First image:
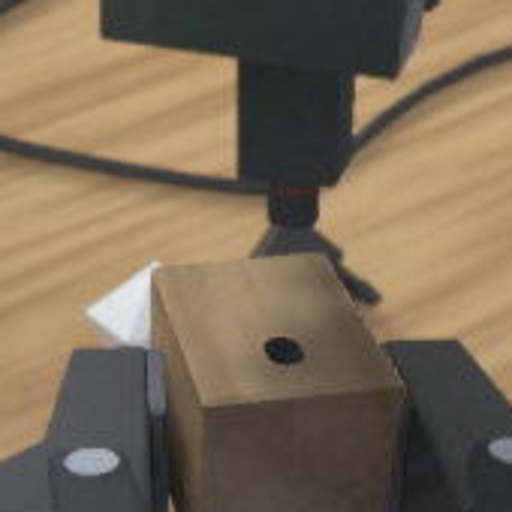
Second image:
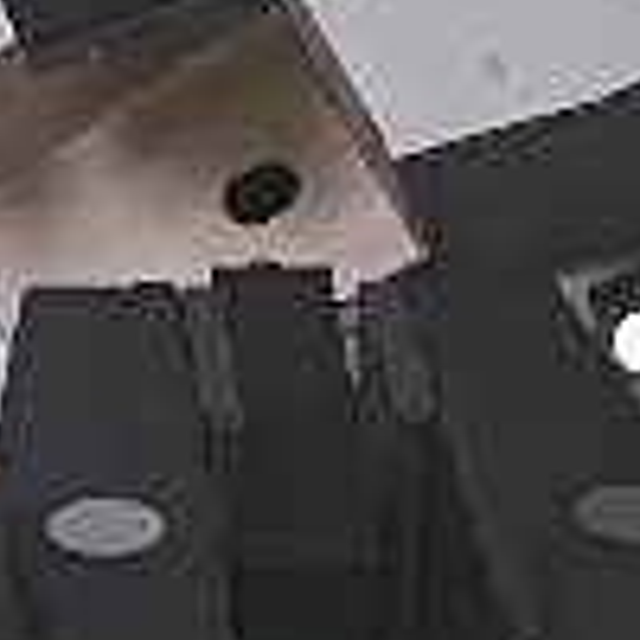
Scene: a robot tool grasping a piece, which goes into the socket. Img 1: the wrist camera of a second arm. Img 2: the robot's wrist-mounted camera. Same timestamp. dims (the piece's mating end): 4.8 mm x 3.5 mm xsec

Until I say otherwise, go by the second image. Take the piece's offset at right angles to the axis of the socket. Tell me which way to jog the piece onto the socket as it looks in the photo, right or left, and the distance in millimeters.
Right, 1.4 millimeters
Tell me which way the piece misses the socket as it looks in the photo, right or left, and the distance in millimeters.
Left, 1.4 millimeters
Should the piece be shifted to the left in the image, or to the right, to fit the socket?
It should be shifted to the right.
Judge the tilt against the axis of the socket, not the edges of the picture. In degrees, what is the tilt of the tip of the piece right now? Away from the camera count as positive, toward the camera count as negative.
-2.8°
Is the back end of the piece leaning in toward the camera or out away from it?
away
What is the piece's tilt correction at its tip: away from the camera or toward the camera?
The tip needs 2.8° away from the camera.
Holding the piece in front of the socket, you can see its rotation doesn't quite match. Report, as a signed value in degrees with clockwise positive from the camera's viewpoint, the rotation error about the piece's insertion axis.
-59.5 degrees
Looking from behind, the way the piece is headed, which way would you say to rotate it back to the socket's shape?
Clockwise.
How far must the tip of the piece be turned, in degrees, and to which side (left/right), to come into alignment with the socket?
3.5 degrees, left
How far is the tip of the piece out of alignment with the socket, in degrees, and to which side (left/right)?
3.5 degrees, right
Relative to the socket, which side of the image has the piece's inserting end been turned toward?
Right
